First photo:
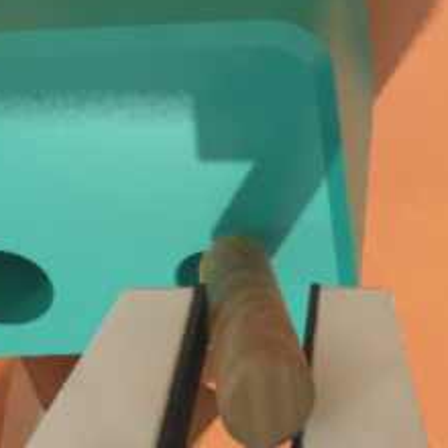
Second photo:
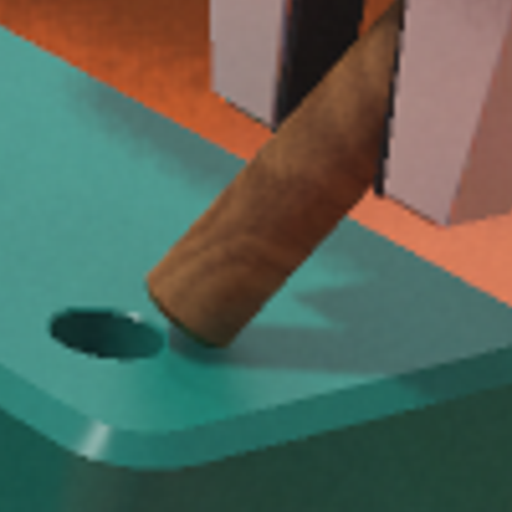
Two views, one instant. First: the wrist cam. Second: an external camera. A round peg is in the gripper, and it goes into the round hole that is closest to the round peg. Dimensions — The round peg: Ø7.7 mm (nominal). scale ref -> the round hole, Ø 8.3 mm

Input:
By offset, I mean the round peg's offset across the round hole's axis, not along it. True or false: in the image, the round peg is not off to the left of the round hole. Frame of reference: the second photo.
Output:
True

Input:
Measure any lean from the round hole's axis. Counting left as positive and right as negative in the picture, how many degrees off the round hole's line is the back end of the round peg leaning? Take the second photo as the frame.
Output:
-31°

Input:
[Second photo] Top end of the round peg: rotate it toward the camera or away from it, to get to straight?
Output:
Toward
